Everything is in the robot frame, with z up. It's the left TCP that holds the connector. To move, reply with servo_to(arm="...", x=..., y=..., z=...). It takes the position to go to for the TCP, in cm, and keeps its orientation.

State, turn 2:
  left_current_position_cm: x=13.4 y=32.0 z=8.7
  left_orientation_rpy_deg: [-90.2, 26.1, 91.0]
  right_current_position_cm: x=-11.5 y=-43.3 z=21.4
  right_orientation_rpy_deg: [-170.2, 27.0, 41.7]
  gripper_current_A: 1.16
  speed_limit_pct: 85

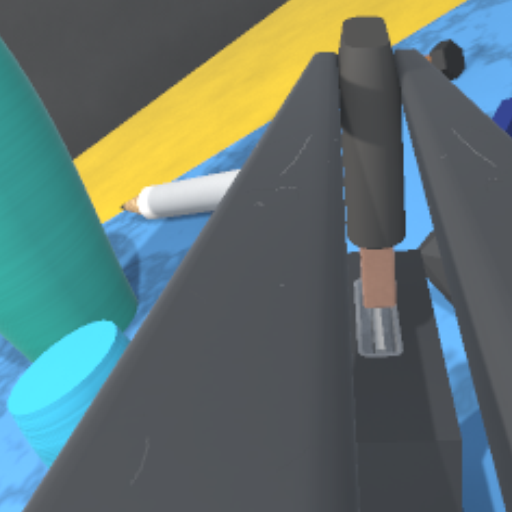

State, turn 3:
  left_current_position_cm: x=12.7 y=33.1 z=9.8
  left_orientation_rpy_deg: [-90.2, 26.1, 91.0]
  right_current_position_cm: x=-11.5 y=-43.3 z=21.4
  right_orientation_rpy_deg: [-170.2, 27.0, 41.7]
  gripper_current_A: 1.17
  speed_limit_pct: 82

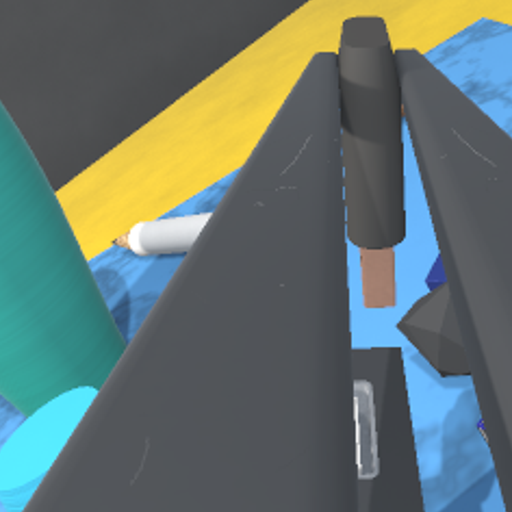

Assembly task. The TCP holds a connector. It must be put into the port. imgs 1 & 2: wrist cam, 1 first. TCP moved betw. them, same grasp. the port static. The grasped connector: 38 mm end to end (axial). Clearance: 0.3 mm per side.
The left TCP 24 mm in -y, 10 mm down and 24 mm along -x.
servo_to(arm="left", x=10.3, y=30.7, z=8.8)
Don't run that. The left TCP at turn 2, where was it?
x=13.4 y=32.0 z=8.7
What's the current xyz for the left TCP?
x=12.7 y=33.1 z=9.8
